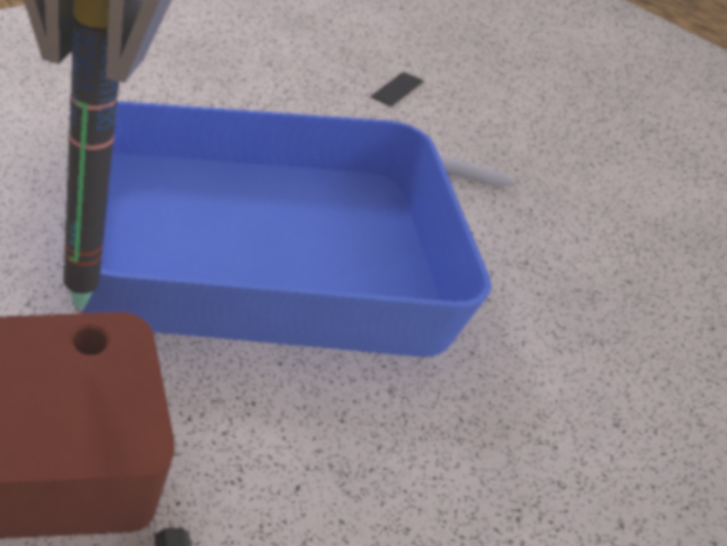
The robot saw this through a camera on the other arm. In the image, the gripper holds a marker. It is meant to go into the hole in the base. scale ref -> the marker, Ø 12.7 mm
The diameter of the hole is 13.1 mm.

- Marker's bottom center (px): [79, 312]
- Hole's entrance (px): [90, 339]
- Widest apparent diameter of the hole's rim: 35 px
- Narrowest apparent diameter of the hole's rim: 27 px
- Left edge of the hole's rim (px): [72, 338]
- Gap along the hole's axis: 13.1 mm
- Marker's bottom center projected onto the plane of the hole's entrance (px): [77, 334]
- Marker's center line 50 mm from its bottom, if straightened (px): [86, 205]
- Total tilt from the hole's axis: 0°
